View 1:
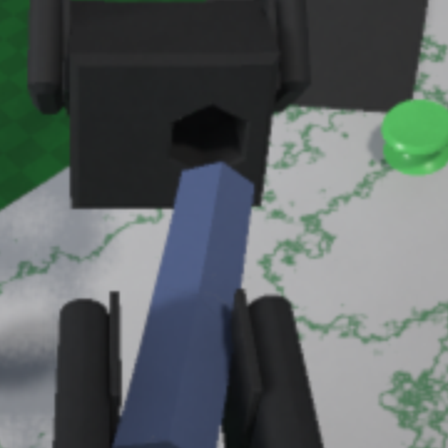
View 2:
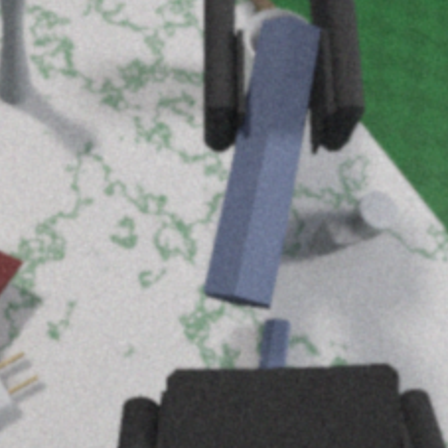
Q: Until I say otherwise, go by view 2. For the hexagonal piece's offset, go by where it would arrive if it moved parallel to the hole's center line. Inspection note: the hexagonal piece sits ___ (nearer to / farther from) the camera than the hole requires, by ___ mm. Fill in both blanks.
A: Farther from, 2.1 mm
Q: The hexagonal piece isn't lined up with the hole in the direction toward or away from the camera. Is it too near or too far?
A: Too far
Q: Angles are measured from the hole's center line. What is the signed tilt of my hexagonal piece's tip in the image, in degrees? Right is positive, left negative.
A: -12°
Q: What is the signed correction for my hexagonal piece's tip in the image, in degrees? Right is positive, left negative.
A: 12°
